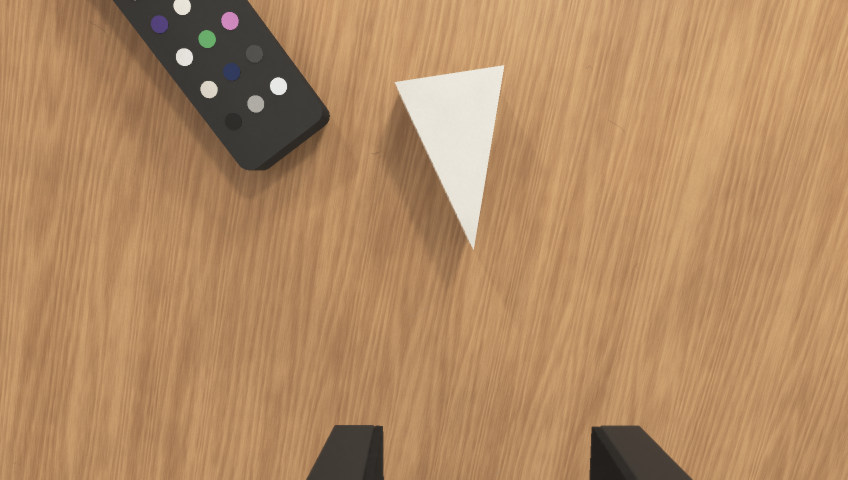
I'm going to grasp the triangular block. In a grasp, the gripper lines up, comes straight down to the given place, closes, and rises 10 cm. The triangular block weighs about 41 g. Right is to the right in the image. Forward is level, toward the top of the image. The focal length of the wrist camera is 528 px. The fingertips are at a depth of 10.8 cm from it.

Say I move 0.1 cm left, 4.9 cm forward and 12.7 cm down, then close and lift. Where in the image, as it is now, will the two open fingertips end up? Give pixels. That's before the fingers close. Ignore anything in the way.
(405, 198) and (503, 198)

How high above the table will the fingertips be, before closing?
1.3 cm

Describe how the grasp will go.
It's held firmly, and lifts cleanly.

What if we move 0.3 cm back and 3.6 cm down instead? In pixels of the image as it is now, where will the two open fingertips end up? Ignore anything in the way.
(394, 406) and (548, 406)

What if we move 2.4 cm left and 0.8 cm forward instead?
(266, 428) and (473, 429)
